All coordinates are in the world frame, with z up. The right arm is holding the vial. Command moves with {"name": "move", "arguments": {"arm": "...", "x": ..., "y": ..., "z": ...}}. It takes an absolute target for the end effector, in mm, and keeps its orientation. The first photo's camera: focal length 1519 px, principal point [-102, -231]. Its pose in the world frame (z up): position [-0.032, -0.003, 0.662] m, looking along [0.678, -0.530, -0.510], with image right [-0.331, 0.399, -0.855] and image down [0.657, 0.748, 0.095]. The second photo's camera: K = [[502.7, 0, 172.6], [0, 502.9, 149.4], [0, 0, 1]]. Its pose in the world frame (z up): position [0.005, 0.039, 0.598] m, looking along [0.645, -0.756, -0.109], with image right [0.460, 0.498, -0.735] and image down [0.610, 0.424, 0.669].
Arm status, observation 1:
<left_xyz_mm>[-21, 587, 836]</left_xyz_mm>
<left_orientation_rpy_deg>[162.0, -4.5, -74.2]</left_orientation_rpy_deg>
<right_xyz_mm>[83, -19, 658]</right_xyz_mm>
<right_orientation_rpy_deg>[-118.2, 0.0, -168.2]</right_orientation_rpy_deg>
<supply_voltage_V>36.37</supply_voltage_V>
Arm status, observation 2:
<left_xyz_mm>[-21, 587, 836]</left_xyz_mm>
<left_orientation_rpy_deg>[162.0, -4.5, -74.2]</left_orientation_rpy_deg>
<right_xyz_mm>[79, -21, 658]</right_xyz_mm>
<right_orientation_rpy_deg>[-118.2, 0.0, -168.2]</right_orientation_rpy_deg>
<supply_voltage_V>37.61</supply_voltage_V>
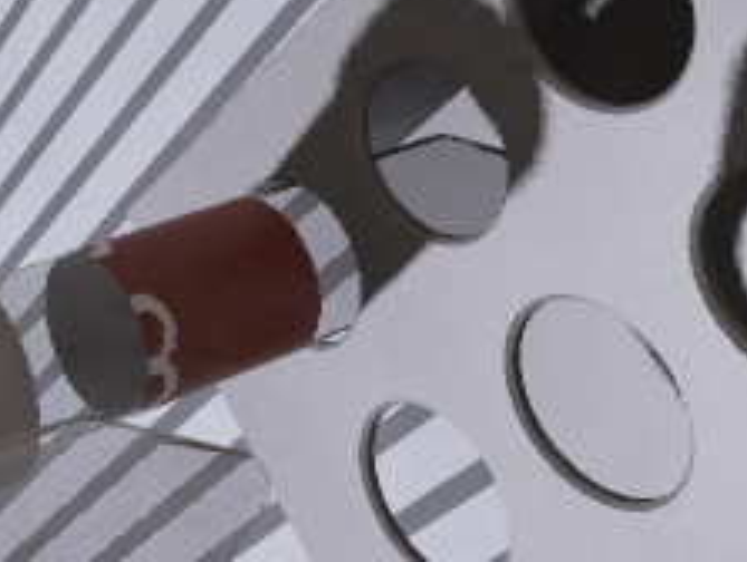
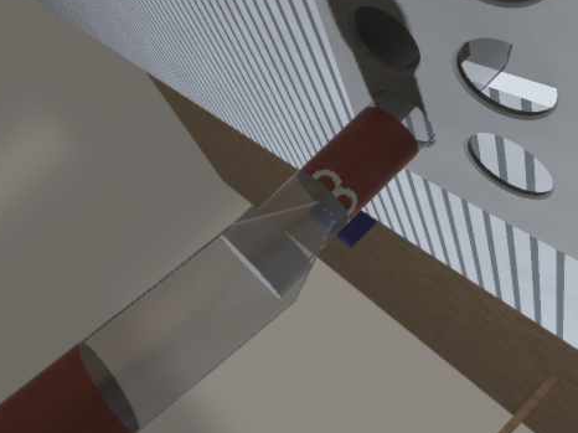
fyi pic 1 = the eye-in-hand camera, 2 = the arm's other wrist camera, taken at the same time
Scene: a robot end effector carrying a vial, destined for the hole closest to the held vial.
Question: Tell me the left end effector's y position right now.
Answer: 587
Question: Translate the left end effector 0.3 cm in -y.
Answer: {"name": "move", "arguments": {"arm": "left", "x": -21, "y": 584, "z": 836}}
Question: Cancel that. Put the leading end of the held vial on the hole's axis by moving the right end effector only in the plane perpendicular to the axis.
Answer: {"name": "move", "arguments": {"arm": "right", "x": 79, "y": -15, "z": 658}}
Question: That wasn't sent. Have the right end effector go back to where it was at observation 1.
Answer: {"name": "move", "arguments": {"arm": "right", "x": 83, "y": -19, "z": 658}}
